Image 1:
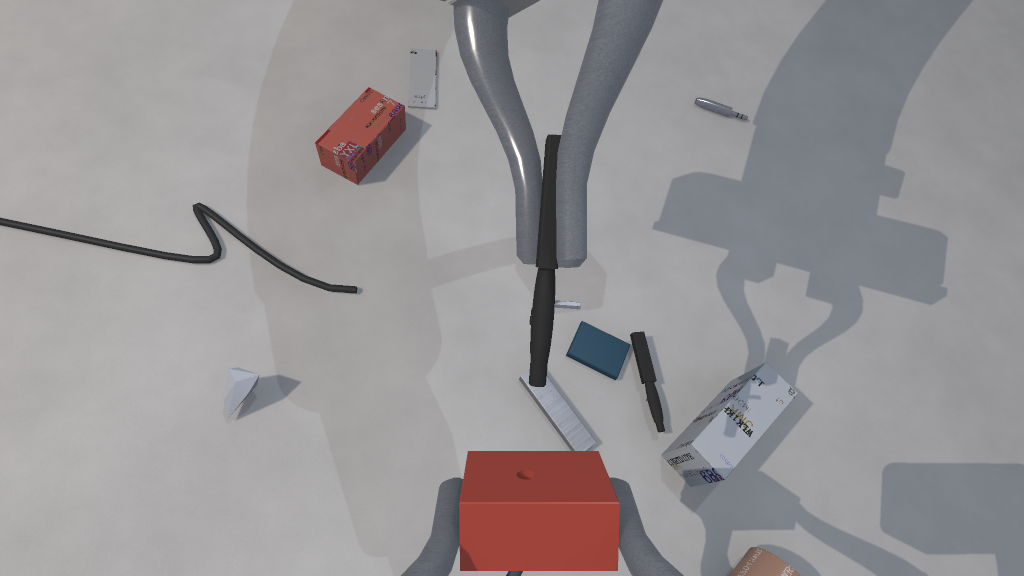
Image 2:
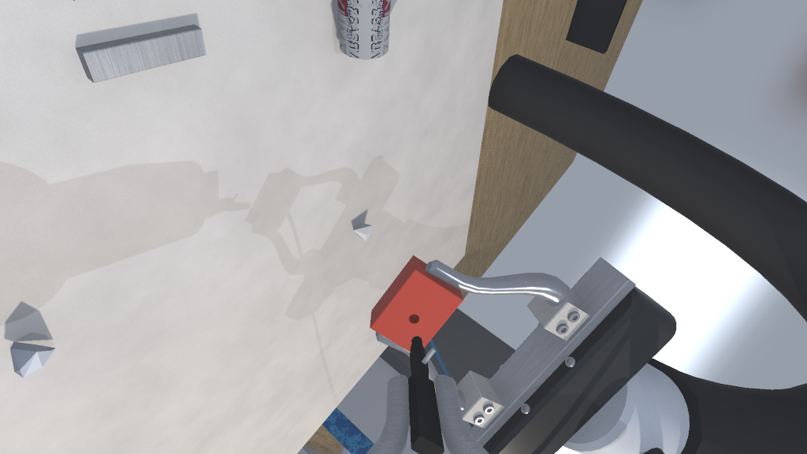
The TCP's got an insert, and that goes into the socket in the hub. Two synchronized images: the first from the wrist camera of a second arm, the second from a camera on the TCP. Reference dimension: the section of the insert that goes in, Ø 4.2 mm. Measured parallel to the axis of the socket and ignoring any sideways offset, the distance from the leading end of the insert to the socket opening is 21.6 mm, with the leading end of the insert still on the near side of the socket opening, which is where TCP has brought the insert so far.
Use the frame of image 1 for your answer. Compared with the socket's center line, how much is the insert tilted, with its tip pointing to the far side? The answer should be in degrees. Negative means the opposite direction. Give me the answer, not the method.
-3.7
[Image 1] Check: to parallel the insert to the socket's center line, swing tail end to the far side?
No
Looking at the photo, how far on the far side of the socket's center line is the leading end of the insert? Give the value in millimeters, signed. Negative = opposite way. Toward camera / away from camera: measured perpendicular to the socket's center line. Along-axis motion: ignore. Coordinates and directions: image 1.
+1.9
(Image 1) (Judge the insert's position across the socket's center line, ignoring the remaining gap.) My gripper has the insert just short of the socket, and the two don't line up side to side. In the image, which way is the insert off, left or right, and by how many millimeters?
Right, 2.5 mm
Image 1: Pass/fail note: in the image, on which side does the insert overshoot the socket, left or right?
Right
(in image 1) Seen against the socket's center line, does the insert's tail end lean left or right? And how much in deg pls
Right, 4.1°
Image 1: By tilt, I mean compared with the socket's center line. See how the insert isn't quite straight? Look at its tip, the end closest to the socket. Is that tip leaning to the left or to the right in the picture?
Left
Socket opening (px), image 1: (526, 474)
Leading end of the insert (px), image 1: (537, 385)
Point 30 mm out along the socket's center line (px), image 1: (526, 352)
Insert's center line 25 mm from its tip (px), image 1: (545, 280)
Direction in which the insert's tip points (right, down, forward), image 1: [-0.07, 0.99, 0.07]
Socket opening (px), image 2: (414, 318)
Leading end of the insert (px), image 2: (416, 340)
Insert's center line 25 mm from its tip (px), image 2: (420, 376)
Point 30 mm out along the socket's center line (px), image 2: (417, 360)
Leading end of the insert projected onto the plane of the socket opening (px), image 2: (414, 312)
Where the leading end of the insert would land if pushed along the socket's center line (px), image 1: (536, 471)
